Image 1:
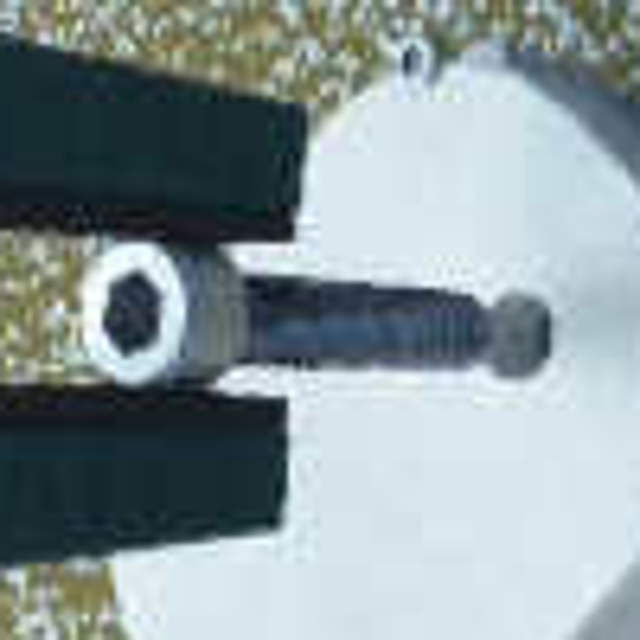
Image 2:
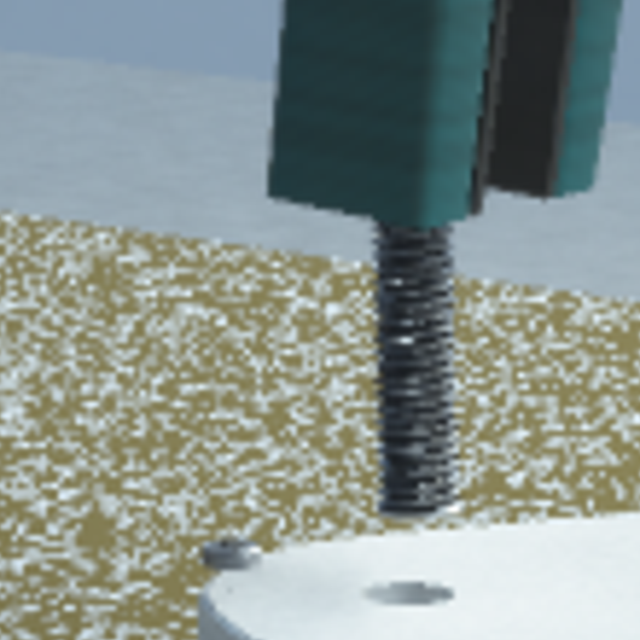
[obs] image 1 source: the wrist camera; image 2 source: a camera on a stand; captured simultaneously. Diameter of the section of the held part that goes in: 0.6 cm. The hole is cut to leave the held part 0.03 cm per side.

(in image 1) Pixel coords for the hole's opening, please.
(515, 335)
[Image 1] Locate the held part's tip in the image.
(457, 332)
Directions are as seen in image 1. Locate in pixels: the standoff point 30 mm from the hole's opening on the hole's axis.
(217, 320)
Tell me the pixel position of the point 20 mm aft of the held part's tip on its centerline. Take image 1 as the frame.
(275, 321)
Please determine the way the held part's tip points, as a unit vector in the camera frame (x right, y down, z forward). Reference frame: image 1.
[0.71, -0.03, 0.71]
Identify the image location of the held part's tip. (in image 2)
(419, 512)
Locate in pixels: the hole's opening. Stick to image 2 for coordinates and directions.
(407, 593)
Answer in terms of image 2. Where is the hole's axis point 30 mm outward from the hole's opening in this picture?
(425, 163)
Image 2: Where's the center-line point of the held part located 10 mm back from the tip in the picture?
(416, 368)
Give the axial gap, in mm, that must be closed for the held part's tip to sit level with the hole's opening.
5.8 mm
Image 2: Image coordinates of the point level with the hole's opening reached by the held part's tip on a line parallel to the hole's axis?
(416, 595)
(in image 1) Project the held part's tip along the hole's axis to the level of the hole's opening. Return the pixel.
(507, 335)
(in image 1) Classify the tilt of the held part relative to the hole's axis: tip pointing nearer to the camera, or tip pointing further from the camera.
Further
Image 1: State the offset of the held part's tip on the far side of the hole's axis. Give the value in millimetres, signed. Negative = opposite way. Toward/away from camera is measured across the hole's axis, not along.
0.7
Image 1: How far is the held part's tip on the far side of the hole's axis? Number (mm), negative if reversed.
0.7
